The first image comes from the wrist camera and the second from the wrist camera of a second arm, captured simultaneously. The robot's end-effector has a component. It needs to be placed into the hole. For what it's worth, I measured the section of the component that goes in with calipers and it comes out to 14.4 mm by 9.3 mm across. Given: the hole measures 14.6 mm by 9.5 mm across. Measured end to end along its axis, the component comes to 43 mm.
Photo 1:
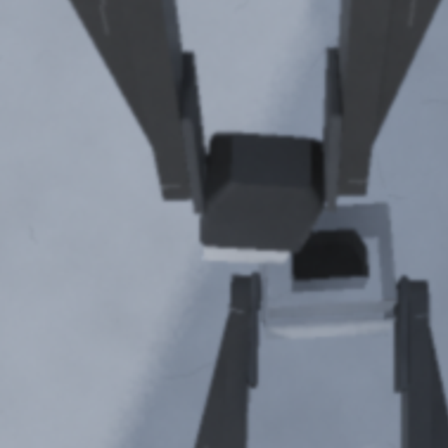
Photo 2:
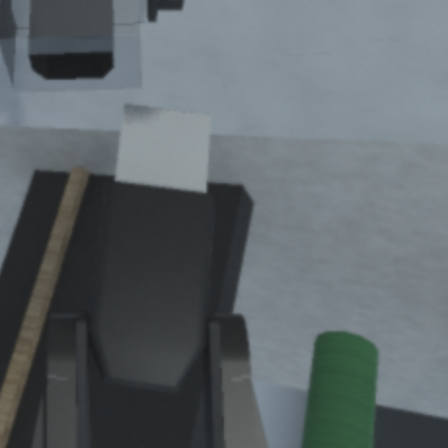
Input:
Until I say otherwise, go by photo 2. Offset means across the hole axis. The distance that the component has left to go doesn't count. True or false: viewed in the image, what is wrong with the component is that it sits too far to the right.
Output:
True
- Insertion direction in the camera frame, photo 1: [0.03, 0.21, 0.98]
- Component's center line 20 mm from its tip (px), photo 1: (255, 205)
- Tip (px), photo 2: (164, 119)
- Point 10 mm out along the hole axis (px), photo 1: (332, 243)
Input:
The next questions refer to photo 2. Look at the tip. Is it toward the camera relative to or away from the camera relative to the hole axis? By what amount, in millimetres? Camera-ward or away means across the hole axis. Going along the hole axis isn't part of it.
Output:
2 mm away
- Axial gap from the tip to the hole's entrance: 10 mm
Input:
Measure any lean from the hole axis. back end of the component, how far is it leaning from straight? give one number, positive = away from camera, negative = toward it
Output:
+2.7°
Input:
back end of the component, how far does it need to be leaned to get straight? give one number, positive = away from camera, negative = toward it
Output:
-2.7°
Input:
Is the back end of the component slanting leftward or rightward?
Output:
It slants leftward.
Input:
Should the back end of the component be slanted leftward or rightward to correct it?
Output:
It should be slanted rightward.
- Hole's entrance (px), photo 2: (72, 66)
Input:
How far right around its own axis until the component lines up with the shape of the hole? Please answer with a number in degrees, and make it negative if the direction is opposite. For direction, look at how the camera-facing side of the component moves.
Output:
-5.4
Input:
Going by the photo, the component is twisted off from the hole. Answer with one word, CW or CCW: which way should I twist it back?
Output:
CCW
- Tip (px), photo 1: (244, 237)
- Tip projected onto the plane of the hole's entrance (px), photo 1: (246, 248)
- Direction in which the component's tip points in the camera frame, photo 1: [-0.10, 0.25, 0.96]
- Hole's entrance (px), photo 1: (329, 254)
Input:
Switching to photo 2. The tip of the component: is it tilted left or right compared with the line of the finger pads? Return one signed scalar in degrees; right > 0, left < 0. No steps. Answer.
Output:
7.3
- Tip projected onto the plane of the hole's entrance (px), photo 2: (162, 69)
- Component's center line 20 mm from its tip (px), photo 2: (154, 234)
